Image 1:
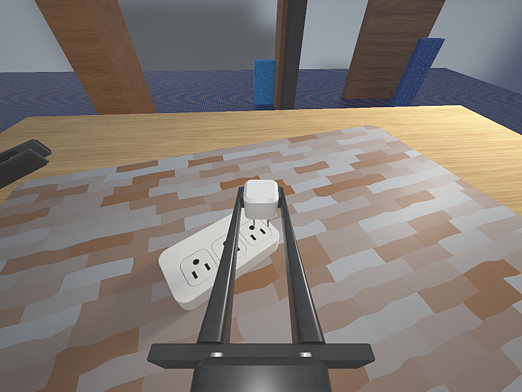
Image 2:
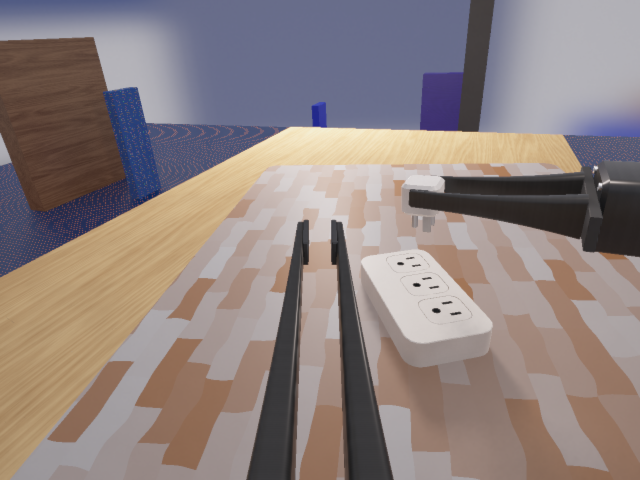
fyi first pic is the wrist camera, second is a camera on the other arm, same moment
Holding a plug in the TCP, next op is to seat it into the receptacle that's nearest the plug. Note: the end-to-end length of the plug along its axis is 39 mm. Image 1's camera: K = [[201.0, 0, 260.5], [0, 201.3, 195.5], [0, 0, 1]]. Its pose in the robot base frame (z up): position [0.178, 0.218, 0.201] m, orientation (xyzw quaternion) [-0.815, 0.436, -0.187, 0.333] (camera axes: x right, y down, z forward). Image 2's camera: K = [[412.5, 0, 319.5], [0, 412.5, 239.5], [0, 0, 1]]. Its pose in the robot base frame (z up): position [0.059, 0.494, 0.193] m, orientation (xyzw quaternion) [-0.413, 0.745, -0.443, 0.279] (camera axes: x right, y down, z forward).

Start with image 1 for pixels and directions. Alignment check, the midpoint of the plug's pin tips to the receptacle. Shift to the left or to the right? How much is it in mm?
left, 5.8 mm
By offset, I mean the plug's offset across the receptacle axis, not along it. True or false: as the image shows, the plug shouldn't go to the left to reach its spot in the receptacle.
False
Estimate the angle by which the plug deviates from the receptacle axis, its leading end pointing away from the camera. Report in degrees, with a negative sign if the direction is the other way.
-2
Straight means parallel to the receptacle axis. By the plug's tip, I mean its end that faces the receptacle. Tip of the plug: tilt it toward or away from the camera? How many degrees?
Away, 2°
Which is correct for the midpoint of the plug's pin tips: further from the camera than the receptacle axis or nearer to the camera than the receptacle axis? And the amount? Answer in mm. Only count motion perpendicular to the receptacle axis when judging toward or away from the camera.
nearer, 8.8 mm
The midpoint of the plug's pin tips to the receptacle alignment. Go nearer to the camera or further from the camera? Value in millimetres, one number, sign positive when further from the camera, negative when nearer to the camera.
8.8
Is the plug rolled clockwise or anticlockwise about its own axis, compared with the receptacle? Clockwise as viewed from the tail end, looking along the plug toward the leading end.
clockwise
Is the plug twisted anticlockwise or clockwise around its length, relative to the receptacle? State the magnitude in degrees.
clockwise, 38 degrees
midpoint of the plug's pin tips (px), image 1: [261, 220]
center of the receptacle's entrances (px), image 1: [255, 231]
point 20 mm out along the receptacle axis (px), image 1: [255, 219]
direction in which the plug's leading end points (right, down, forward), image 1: [0.00, 0.73, 0.68]
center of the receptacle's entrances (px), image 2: [407, 262]
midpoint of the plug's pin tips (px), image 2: [422, 227]
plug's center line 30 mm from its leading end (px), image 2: [423, 192]
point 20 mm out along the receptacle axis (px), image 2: [408, 241]
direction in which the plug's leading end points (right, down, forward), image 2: [0.09, 0.89, 0.45]
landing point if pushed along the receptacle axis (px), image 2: [419, 261]
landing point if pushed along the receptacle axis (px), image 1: [260, 238]
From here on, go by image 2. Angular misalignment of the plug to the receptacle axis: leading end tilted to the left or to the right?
right
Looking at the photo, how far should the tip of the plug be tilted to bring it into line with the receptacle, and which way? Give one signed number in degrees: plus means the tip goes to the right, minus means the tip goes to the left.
-2°
